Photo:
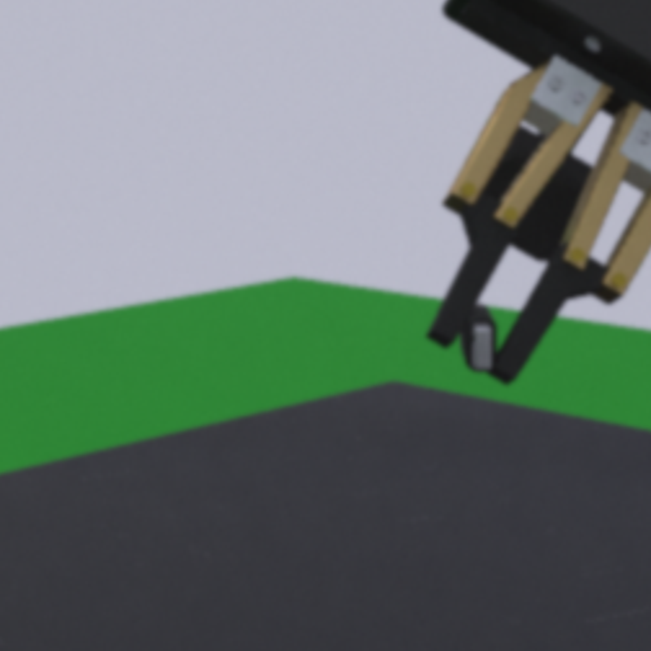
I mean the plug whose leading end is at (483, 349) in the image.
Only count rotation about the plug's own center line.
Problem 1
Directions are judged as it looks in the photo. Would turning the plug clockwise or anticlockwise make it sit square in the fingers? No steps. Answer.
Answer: clockwise
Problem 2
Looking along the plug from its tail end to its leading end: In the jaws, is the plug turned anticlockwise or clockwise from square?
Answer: clockwise
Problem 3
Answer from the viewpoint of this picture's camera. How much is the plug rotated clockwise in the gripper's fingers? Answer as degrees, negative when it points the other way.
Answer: -31
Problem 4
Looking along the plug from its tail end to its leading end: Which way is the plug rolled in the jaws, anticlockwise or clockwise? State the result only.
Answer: clockwise
